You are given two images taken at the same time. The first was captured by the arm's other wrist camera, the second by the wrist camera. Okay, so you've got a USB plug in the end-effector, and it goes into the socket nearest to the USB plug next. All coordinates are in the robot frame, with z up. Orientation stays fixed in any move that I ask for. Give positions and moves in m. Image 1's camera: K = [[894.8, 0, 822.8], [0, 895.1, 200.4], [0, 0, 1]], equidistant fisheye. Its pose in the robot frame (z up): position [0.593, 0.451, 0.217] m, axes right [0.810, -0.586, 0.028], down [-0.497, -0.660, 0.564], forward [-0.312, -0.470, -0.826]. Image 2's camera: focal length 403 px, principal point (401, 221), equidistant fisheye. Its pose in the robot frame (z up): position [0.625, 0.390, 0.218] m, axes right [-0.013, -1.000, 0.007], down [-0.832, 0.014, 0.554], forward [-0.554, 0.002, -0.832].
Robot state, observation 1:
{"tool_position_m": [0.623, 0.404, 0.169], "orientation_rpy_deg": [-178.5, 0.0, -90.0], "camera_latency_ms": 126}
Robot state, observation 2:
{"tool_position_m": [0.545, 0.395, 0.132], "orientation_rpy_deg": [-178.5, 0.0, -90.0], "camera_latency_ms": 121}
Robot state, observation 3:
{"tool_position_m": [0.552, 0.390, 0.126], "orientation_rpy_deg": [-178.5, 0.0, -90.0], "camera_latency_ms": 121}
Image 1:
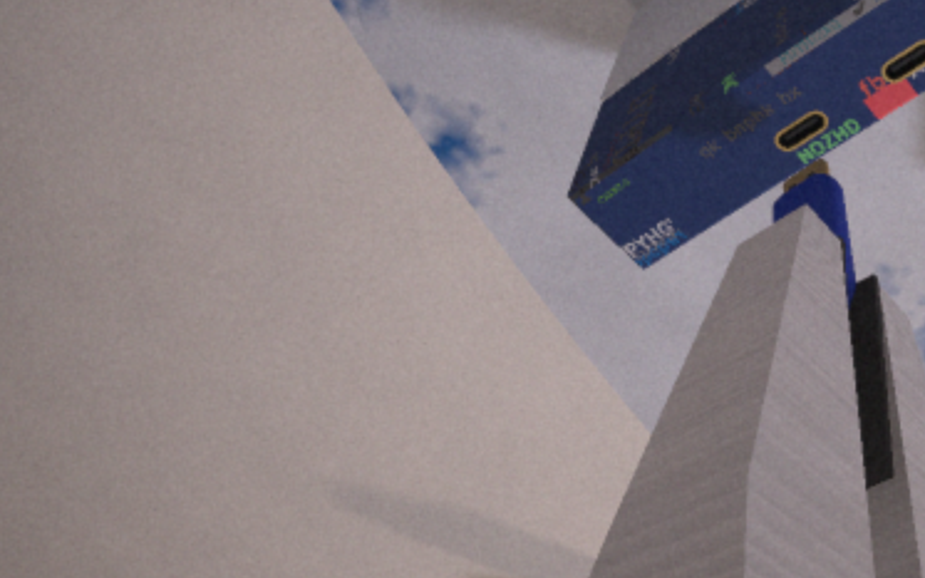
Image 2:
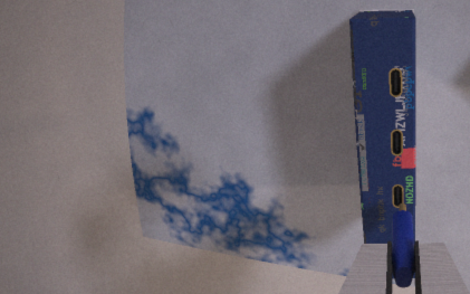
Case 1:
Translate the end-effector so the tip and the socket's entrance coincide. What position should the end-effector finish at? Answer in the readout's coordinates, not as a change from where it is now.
[0.552, 0.392, 0.115]
